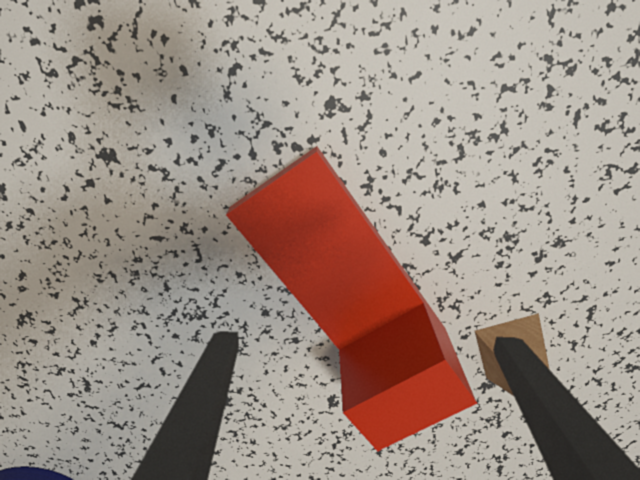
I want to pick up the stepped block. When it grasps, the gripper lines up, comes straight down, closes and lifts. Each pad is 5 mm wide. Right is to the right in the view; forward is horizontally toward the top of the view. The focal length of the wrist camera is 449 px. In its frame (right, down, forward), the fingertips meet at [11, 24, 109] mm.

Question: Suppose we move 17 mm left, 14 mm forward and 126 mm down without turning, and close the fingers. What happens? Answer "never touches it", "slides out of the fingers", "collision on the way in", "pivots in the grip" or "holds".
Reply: slides out of the fingers
